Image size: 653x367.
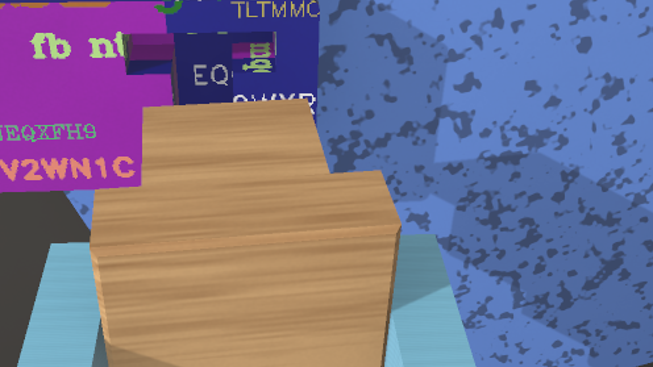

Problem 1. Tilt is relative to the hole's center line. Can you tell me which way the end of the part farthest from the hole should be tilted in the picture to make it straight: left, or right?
Left
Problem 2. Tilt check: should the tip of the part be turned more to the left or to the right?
right
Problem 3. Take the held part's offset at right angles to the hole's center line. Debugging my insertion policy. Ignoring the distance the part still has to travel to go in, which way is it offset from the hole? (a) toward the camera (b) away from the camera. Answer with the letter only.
b
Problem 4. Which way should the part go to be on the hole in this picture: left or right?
left
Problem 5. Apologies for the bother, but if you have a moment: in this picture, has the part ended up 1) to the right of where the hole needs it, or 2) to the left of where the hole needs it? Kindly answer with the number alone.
1
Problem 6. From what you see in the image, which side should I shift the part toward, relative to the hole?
The left
